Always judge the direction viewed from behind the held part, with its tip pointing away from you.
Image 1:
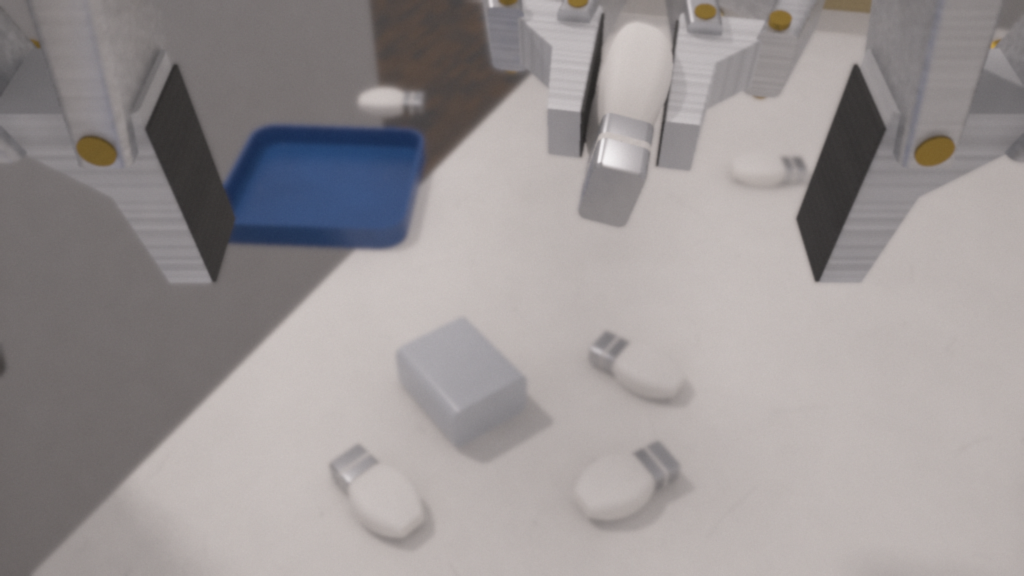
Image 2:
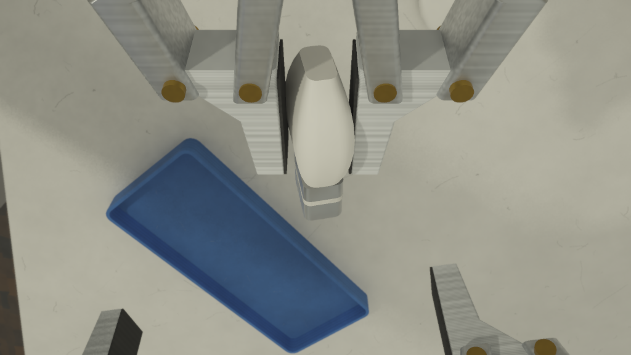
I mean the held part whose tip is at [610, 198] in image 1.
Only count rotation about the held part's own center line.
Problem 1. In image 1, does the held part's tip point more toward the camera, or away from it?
Toward

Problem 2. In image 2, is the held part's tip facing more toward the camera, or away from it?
Away

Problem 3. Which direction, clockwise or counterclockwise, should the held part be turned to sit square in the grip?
Clockwise

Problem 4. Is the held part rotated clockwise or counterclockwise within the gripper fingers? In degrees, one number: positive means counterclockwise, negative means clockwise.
11
